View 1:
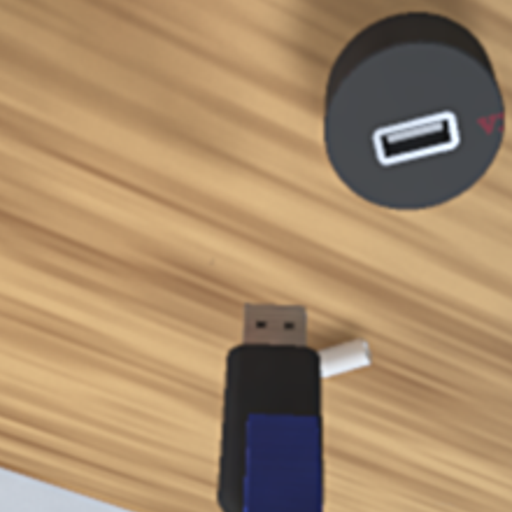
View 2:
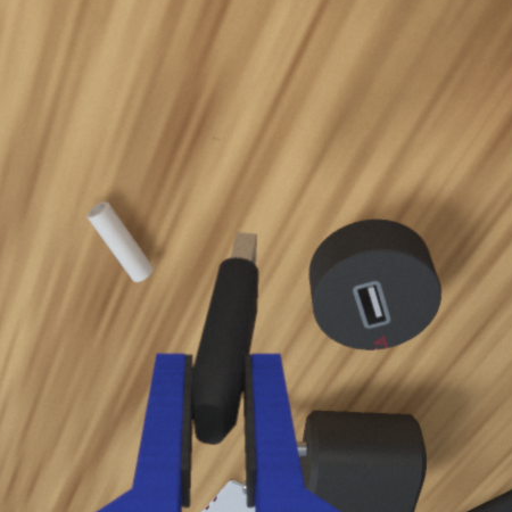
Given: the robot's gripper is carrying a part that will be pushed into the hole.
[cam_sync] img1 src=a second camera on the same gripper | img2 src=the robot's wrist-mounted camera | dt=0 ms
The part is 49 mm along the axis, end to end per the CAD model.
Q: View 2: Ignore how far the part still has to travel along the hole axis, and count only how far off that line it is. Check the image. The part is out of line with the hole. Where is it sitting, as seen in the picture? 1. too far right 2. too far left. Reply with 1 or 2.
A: 2
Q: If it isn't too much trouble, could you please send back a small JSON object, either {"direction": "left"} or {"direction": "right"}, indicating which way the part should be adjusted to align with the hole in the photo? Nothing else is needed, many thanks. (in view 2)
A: {"direction": "right"}
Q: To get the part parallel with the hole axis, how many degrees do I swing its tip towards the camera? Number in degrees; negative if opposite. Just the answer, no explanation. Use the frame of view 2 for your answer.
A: -2
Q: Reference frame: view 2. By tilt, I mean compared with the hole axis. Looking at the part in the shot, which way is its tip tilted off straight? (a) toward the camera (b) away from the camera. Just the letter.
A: a
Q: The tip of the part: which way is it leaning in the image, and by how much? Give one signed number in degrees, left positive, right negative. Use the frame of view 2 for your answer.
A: -8°
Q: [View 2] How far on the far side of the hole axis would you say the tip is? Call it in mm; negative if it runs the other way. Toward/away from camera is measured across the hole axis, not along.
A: -28.1
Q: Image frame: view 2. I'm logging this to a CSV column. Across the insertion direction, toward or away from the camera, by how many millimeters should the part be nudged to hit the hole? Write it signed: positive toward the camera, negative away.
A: -28.1
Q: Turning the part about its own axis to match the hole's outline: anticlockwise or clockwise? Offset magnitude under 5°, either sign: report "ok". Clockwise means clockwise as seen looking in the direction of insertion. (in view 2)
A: anticlockwise
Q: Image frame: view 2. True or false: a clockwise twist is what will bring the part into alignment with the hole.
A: False
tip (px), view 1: (274, 311)
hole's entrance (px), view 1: (415, 138)
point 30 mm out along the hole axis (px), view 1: (427, 229)
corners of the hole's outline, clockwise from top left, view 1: (379, 135), (448, 117), (452, 142), (384, 159)
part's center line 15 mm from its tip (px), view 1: (273, 370)
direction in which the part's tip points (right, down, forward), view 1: [0.01, -0.78, 0.63]
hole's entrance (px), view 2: (372, 305)
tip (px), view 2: (246, 254)
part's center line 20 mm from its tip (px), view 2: (233, 314)
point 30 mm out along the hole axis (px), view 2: (390, 389)
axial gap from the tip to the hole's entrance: 11.7 mm
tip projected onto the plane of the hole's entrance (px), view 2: (246, 226)
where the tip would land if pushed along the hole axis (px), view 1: (278, 276)
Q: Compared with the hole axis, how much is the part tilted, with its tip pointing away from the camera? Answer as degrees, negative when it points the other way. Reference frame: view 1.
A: -8
